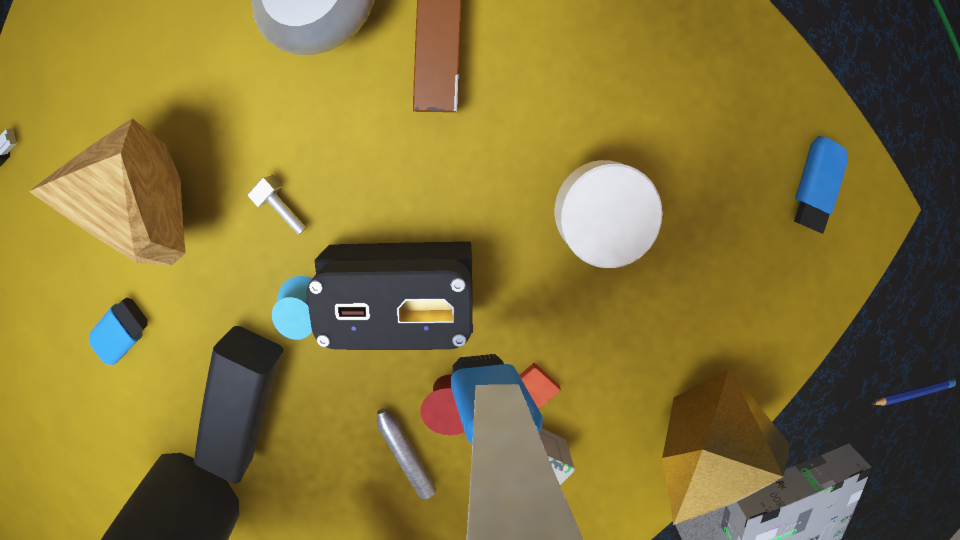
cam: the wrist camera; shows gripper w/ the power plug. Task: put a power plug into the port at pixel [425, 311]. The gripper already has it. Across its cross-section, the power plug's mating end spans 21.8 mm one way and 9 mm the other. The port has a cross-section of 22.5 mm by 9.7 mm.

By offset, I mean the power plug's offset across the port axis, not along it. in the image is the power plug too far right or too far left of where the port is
too far right
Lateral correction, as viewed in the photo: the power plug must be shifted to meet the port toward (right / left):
Left
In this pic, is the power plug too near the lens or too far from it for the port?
Too far
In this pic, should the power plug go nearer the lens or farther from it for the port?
Nearer
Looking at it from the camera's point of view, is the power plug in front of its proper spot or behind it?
behind
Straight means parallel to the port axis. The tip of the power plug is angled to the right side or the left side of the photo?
It is angled to the left side.
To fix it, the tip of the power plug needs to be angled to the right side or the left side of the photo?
It needs to be angled to the right side.
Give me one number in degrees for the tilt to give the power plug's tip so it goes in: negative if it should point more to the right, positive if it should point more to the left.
-10°
